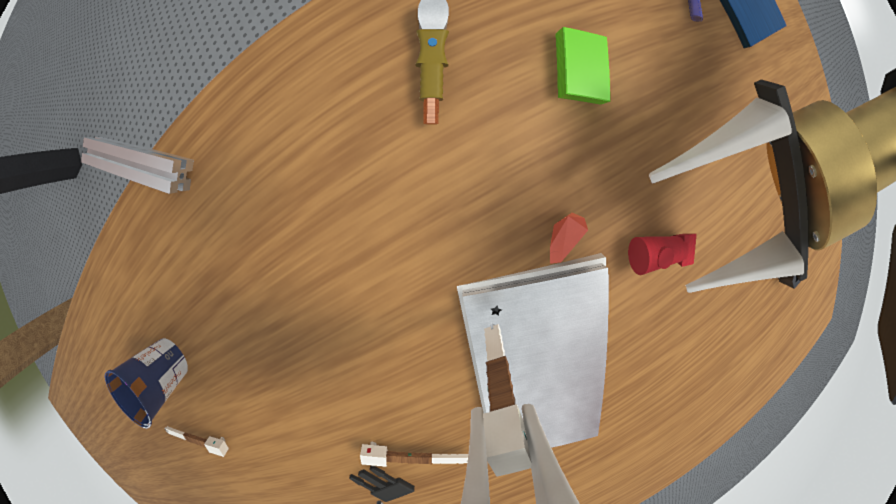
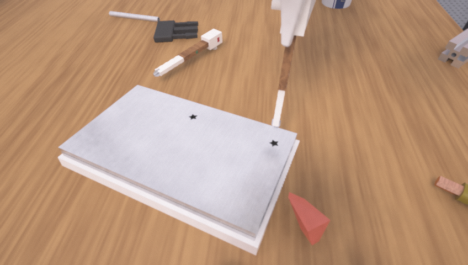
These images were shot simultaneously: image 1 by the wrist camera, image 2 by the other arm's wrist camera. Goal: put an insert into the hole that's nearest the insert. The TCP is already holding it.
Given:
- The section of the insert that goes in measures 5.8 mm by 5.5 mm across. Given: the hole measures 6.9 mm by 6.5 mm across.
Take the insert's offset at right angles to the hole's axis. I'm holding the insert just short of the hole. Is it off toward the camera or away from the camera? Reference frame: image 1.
It's off away from the camera.
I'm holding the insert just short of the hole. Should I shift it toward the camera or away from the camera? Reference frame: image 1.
I should shift it toward the camera.
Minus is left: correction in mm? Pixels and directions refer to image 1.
3.8 mm
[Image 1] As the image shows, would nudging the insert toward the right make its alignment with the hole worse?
No
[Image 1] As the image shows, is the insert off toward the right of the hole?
No
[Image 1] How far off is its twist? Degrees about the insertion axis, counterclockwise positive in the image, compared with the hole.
+10
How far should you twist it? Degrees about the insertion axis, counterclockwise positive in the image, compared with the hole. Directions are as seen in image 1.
-10
